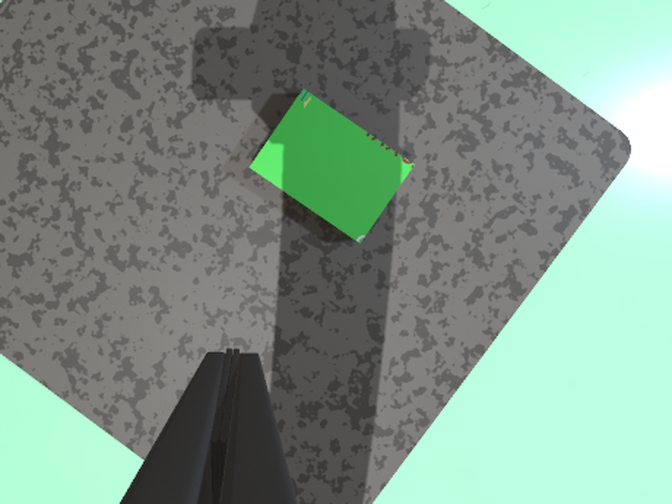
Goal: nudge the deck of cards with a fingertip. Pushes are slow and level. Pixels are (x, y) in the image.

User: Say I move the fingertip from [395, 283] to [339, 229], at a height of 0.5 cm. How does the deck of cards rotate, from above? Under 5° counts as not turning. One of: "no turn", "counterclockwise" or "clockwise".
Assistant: clockwise
